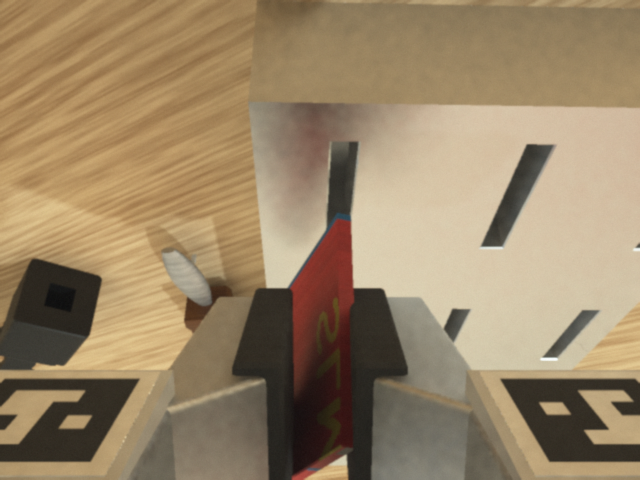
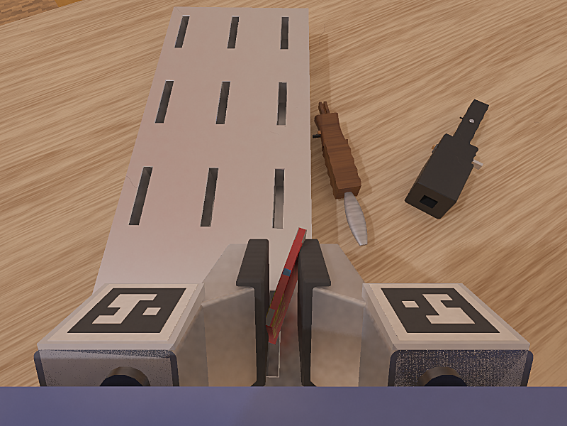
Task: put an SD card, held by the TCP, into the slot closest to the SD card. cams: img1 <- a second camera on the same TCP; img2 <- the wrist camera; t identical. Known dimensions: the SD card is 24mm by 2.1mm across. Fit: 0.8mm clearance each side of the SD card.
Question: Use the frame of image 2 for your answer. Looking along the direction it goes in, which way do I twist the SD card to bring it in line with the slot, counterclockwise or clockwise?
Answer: Twist it 18° counterclockwise.
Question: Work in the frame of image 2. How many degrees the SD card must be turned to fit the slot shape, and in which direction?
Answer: 18° counterclockwise
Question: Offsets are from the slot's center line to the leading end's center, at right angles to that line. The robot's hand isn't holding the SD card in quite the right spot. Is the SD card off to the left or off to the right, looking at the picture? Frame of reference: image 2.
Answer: It's off to the right.
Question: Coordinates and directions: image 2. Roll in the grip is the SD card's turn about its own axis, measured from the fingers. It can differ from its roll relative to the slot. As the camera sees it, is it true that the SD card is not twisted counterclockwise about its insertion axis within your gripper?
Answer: Yes
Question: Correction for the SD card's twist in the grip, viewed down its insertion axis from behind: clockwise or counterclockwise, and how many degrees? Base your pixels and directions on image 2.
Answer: Counterclockwise 20°
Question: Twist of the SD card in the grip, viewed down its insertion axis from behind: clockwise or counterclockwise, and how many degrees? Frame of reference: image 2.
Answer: Clockwise 20°
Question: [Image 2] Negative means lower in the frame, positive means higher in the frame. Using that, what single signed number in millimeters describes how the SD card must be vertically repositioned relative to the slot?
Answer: -7.1 mm
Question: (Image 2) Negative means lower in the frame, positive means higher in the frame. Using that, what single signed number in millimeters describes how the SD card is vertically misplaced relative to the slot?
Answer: +7.1 mm
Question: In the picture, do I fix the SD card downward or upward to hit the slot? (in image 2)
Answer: Fix it downward in the picture.
